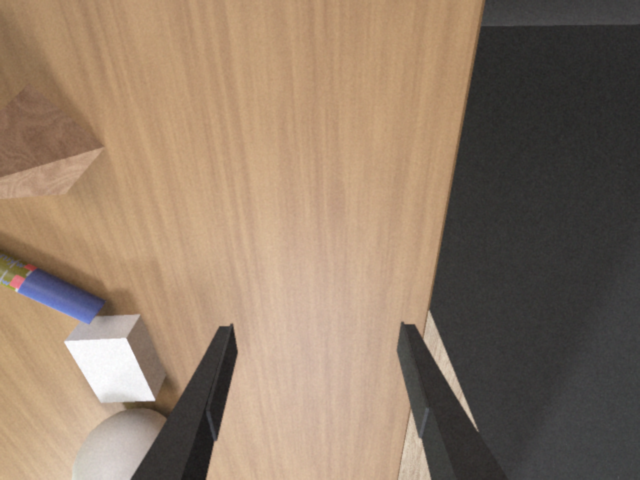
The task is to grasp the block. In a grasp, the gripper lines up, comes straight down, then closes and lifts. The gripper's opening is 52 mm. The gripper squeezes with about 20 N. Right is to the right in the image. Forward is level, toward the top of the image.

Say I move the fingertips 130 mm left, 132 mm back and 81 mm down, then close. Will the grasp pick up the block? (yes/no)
yes

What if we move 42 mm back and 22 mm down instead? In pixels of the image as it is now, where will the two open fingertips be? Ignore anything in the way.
(257, 368) and (377, 367)

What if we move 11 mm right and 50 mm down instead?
(283, 252) and (401, 251)

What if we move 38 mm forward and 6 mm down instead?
(221, 223) and (408, 221)

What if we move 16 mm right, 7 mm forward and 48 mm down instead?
(293, 240) and (415, 239)
